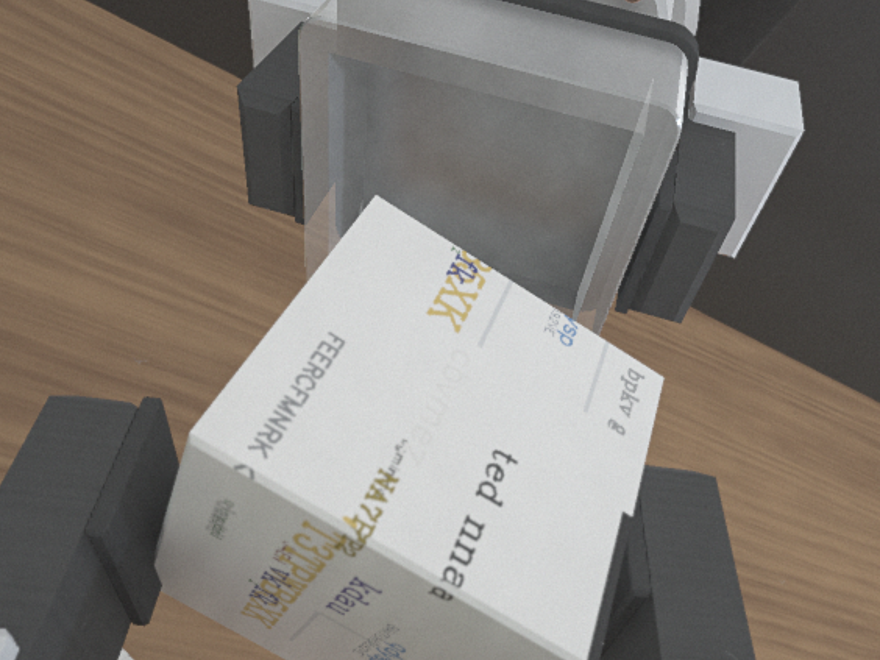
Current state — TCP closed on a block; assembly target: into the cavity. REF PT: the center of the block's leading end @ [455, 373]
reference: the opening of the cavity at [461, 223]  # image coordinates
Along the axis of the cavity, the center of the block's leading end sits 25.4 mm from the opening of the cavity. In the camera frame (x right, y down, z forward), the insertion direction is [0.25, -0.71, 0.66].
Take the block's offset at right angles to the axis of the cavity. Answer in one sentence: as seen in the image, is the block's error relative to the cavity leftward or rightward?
Its error is rightward.

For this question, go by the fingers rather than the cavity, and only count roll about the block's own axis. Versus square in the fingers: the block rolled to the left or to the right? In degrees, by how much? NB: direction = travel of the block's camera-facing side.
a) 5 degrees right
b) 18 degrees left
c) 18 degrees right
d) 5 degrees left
c

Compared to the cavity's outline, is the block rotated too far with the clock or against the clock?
with

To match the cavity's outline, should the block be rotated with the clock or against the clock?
against

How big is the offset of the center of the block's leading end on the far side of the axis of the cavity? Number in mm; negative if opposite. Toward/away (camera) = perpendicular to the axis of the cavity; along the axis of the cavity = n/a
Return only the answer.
6

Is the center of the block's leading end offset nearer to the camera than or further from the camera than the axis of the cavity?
further

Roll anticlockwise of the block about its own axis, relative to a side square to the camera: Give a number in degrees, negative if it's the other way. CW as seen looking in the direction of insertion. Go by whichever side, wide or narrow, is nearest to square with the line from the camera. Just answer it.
-8

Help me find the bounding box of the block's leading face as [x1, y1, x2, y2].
[298, 198, 658, 498]

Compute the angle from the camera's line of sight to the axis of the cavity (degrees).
38 degrees

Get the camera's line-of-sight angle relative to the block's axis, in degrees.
50 degrees

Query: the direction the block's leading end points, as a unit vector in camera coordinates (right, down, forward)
[0.34, -0.68, 0.65]

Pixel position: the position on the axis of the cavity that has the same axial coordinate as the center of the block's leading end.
[417, 327]

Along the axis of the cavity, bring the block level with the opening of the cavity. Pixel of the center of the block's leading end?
[492, 267]

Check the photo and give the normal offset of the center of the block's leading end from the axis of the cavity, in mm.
10 mm
